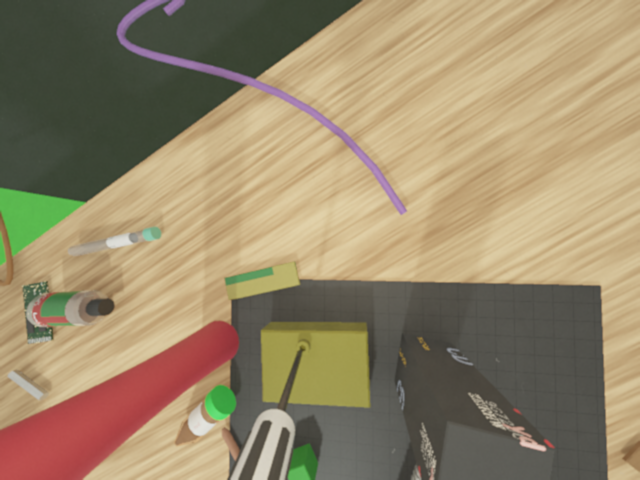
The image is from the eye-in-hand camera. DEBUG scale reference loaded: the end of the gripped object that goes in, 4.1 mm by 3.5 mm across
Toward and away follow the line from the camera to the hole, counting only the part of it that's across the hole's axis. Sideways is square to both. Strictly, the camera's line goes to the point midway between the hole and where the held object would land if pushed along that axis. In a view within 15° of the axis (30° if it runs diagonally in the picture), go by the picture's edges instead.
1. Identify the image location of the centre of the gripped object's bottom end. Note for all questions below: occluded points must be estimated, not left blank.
(300, 352)
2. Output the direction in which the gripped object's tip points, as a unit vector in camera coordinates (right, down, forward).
[0.06, 0.01, 1.00]
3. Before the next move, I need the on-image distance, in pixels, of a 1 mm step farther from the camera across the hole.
1.4
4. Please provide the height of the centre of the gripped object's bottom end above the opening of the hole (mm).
7 mm
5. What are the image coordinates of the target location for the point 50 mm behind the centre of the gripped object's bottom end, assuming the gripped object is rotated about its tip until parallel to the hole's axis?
(275, 396)
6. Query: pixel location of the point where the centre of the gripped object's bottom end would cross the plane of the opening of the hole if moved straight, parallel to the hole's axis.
(302, 348)
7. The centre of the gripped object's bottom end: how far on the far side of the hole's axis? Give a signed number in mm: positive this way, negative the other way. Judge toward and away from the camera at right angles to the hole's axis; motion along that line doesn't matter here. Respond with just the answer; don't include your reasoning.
0
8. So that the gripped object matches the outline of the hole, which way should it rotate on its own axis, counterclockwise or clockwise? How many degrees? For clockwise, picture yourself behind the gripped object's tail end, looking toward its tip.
Hard to tell from this view: somewhere between 21° clockwise and 20° counterclockwise. A closer look or another angle would help.
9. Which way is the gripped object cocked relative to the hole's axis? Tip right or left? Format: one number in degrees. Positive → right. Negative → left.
-5
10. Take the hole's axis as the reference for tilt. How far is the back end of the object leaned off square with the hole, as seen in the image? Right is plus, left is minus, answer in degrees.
5°
